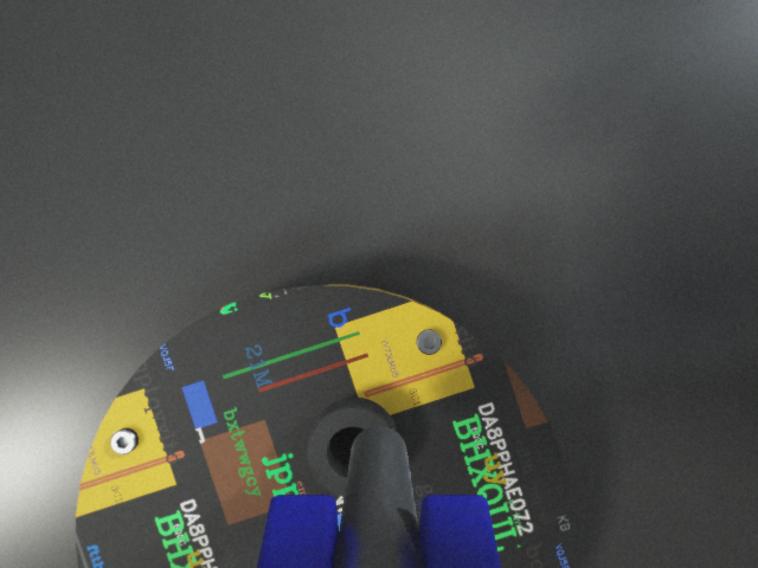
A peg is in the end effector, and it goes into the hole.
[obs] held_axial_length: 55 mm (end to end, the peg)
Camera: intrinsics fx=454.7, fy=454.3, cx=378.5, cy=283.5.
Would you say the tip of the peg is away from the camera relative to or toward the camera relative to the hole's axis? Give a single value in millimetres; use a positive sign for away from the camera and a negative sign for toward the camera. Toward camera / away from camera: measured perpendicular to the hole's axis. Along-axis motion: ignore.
-5
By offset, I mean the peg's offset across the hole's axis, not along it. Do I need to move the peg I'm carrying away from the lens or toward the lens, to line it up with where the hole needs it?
I need to move it away from the lens.
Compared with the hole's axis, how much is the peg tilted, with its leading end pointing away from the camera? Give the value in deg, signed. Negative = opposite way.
-1
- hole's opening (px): (352, 452)
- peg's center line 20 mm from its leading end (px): (379, 502)
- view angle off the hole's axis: 21°
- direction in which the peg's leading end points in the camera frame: [0.00, -0.04, 1.00]
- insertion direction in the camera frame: [0.00, -0.02, 1.00]
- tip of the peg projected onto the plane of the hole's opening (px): (379, 434)
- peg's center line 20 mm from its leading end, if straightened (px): (379, 499)
